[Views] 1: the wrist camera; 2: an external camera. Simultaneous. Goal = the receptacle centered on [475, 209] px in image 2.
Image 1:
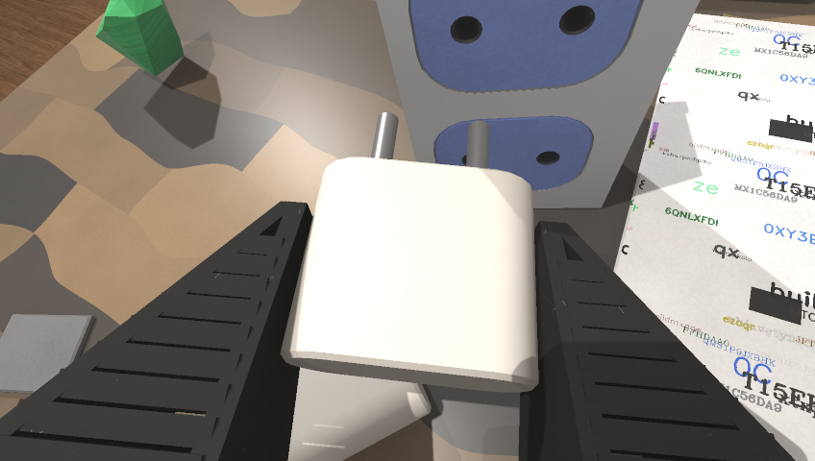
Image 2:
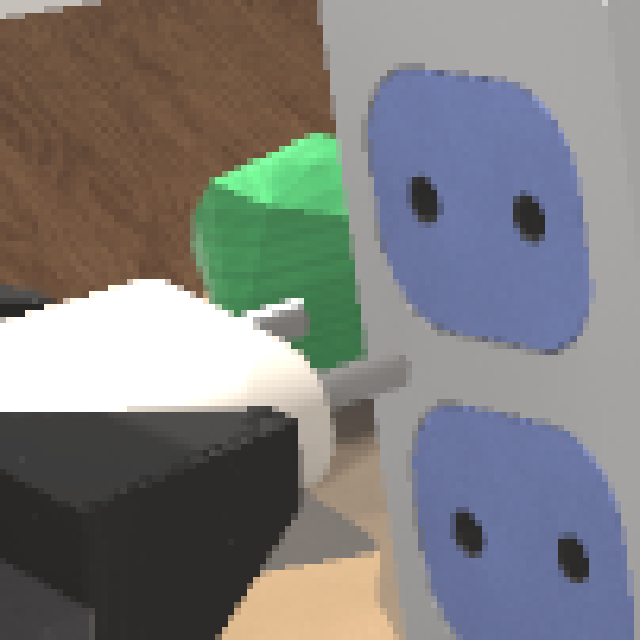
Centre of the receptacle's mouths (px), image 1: (520, 25)
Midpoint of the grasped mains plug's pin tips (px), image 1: (433, 121)
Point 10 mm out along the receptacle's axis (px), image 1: (522, 65)
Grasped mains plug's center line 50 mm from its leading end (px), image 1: (407, 369)
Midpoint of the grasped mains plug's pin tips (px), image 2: (350, 341)
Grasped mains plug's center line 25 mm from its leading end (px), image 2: (164, 400)
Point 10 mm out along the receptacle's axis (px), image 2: (403, 231)
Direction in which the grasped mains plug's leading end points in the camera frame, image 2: [0.74, -0.21, 0.64]
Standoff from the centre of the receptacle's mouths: 7 mm
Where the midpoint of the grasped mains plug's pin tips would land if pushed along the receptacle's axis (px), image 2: (402, 324)
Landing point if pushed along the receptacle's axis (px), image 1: (435, 95)
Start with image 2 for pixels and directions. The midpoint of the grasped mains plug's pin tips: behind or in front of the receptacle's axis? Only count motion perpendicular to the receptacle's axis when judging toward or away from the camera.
Behind
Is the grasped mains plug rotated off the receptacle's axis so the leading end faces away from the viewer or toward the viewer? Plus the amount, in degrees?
Toward, 1°
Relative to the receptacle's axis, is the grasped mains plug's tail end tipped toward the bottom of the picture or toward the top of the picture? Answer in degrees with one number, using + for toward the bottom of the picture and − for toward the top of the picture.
0
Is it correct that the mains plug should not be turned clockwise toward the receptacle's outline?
Yes
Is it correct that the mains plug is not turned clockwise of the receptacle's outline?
No
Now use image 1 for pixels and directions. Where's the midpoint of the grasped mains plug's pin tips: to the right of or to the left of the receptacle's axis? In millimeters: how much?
Left, 16 mm
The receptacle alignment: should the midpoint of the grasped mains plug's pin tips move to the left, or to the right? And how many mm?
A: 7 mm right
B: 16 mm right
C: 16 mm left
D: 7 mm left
B
